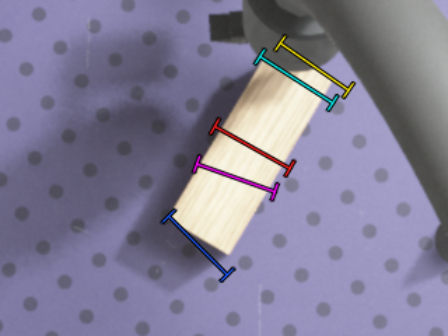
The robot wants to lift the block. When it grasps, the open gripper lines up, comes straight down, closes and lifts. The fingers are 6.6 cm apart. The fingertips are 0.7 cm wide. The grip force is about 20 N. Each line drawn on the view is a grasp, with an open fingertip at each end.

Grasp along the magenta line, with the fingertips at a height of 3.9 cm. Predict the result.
It's held firmly, and lifts cleanly.
